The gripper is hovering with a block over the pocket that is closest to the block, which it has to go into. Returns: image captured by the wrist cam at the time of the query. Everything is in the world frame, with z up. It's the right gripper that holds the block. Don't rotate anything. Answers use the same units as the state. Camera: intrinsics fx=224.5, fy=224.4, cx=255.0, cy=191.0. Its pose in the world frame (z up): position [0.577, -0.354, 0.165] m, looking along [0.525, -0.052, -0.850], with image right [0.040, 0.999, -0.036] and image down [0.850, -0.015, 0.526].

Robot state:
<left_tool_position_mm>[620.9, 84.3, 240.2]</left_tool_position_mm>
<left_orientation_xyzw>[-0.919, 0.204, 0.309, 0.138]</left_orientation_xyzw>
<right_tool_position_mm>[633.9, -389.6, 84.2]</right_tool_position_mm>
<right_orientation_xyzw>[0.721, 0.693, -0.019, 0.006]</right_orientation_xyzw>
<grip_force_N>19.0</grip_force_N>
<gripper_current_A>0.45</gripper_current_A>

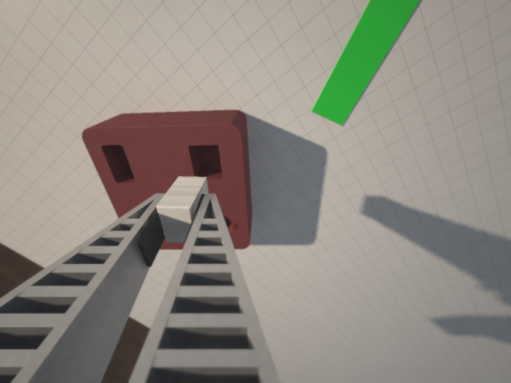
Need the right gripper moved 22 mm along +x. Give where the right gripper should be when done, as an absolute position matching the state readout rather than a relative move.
[655.9, -389.6, 84.2]
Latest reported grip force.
19.0 N
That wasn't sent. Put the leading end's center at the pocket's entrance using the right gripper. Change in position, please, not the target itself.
[0.6, -3.0, -35.9]
